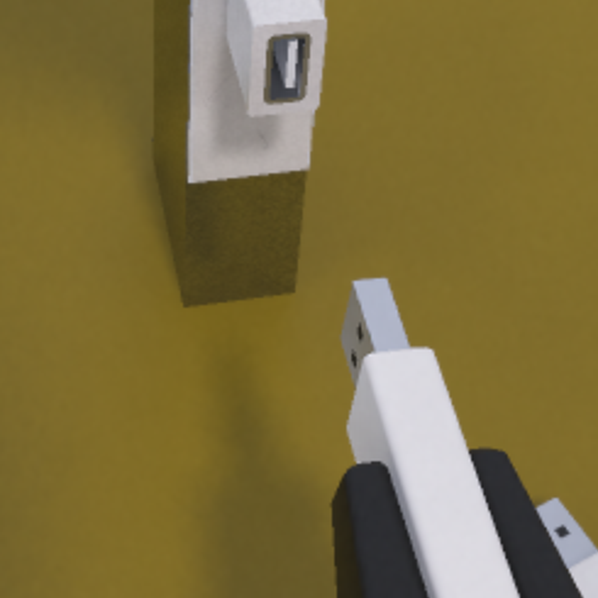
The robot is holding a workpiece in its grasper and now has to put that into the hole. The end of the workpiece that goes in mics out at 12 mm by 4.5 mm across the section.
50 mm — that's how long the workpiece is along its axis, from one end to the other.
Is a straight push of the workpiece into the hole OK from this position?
Not yet. Roll the workpiece 3° counterclockwise, as seen from its back end. Then slide it straight in.
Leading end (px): (362, 307)
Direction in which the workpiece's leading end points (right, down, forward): [-0.18, -0.64, 0.75]
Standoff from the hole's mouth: 45 mm
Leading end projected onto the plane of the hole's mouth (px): (286, 69)
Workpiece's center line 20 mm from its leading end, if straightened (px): (406, 443)
